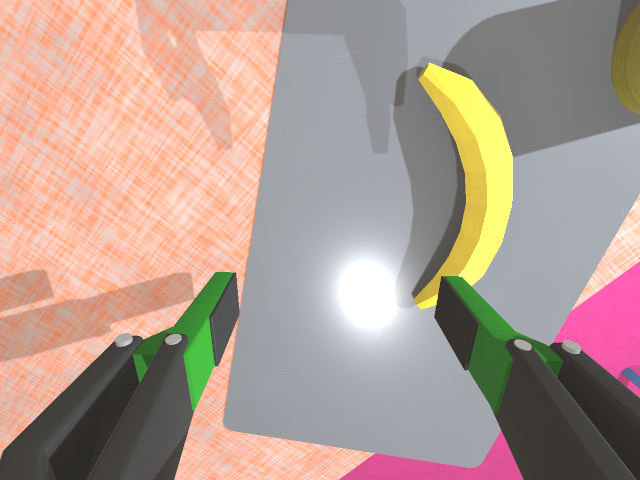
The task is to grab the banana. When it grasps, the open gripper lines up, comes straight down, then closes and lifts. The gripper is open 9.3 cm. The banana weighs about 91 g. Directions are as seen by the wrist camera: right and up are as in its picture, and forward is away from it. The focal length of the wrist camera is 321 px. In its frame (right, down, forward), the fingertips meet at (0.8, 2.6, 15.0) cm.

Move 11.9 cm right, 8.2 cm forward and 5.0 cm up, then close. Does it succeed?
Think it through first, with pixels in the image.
Open fingertips: (432, 205) and (560, 208)
Their height above the table: 0.8 cm
Way in: clear.
The fingers overlap it by 2.0 cm from their tips.
Width at the pads: 3.2 cm
Once gripped, the pads press on it head-on.
Weight: about 91 g
Center of mass: (472, 201), 1.1 cm horizontally from the middle of where it's gripped
The pads can hold that.
Answer: Yes

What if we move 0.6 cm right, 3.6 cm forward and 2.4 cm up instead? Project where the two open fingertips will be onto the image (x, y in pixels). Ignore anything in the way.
(264, 242) and (425, 245)

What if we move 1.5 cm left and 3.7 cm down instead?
(205, 372) and (404, 375)

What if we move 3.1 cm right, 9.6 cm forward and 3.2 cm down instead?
(311, 314) and (432, 316)

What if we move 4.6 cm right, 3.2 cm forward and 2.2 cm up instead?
(334, 245) and (498, 248)
